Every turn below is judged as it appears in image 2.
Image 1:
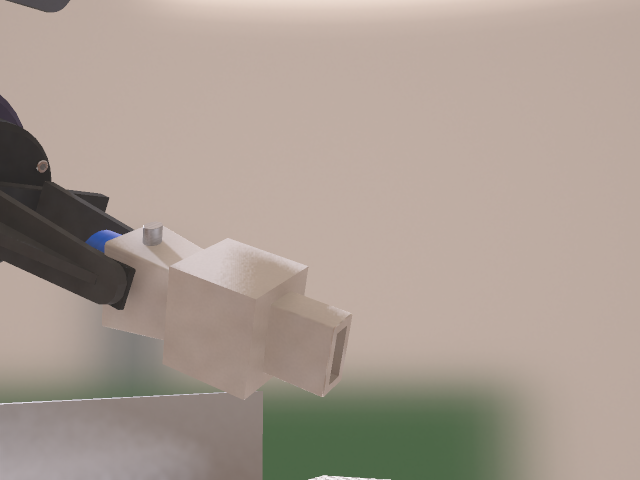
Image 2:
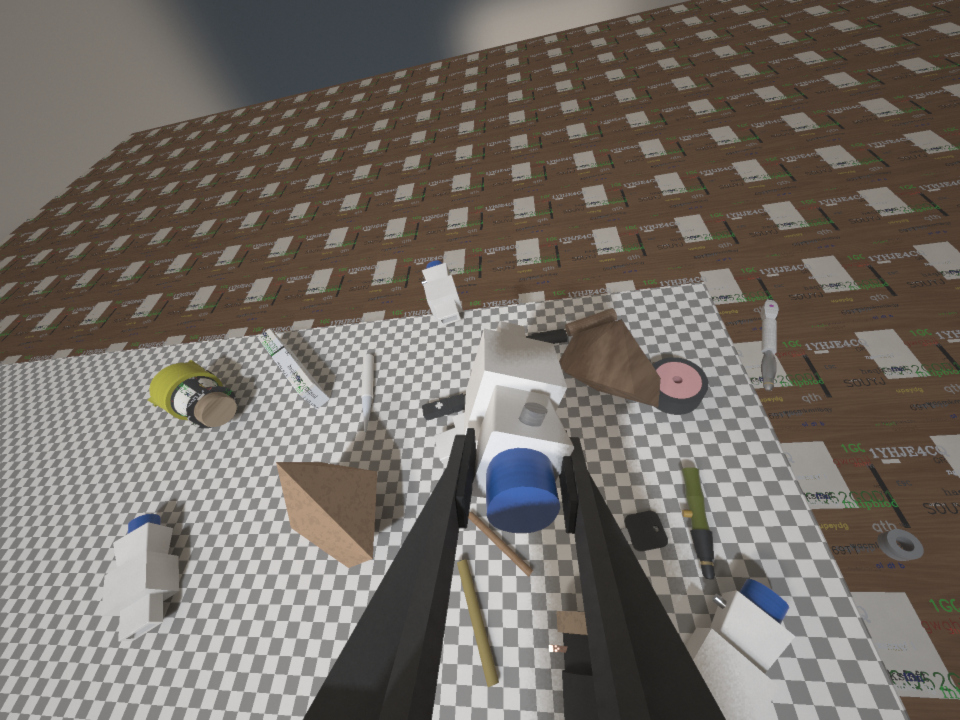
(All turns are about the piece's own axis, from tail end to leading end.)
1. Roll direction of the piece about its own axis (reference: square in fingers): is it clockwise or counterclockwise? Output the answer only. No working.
clockwise
